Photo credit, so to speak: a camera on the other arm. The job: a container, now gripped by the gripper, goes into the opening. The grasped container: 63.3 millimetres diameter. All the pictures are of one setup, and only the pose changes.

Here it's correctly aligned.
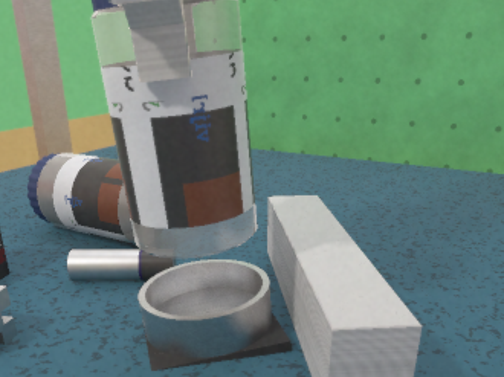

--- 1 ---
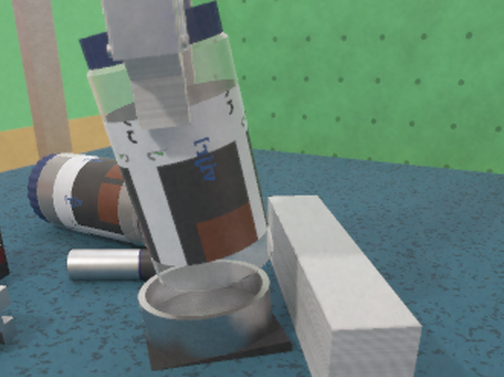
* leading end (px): x=215, y=261
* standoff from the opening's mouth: 14 mm
